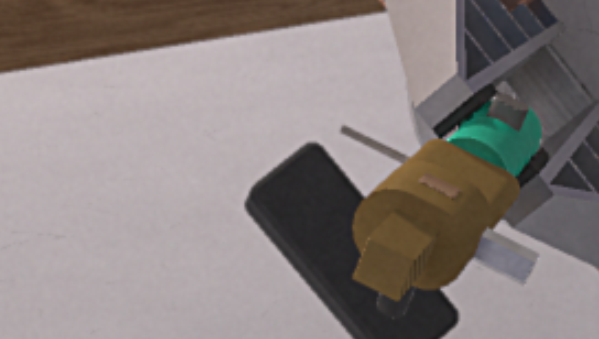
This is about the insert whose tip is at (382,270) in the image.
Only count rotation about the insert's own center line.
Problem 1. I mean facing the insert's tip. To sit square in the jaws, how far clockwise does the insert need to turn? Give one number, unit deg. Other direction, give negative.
25.7

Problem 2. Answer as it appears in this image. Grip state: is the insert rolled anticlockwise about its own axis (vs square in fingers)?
yes

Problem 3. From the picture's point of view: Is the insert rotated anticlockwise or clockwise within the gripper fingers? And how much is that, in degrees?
anticlockwise, 25.7°

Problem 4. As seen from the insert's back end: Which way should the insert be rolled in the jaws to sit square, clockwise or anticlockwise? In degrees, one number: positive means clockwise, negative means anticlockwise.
-25.7

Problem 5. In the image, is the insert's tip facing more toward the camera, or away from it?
toward
